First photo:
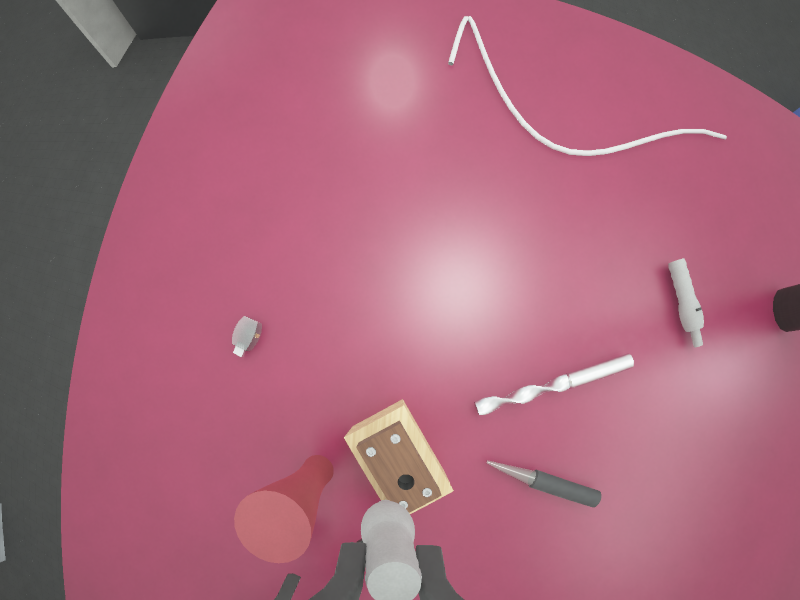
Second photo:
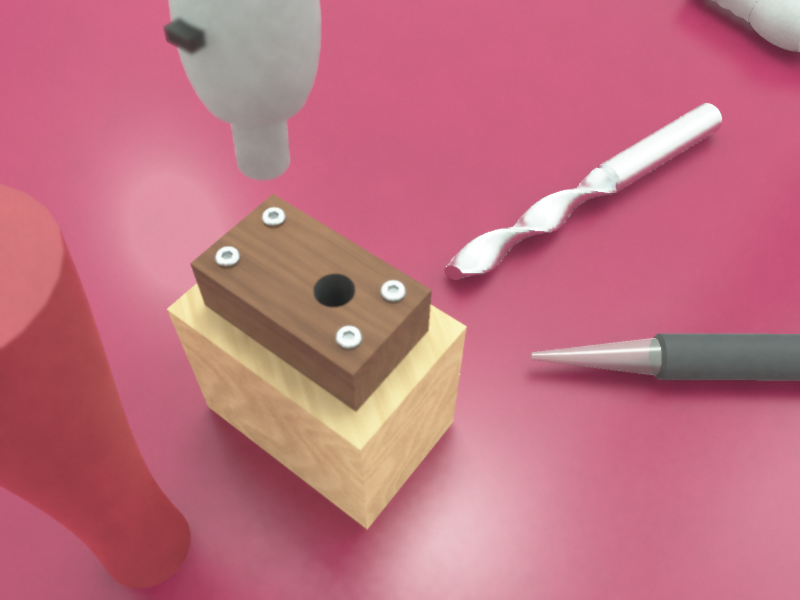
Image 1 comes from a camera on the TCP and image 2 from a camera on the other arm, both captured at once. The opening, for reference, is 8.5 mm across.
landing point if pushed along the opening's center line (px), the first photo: x=387, y=483
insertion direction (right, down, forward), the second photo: [-0.01, 0.58, 0.81]
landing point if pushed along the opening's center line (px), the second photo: x=291, y=307
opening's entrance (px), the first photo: x=406, y=482
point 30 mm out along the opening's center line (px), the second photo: x=322, y=183
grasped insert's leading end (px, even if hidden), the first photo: x=385, y=508
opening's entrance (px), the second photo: x=334, y=290

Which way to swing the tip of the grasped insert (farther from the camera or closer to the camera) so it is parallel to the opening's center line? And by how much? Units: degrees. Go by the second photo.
2° farther

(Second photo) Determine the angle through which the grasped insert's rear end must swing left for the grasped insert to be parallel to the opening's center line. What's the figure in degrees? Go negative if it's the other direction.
3

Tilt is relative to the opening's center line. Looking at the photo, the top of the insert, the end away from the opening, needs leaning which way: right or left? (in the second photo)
left

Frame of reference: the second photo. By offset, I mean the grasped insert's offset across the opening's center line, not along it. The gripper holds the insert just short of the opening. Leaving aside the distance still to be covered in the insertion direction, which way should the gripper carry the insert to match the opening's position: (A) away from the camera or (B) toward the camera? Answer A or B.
A
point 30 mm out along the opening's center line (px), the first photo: x=407, y=500
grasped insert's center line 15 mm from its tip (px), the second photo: x=254, y=81
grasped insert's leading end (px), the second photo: x=263, y=163
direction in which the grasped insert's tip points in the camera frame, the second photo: [-0.05, 0.62, 0.79]
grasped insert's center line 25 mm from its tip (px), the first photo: x=387, y=529
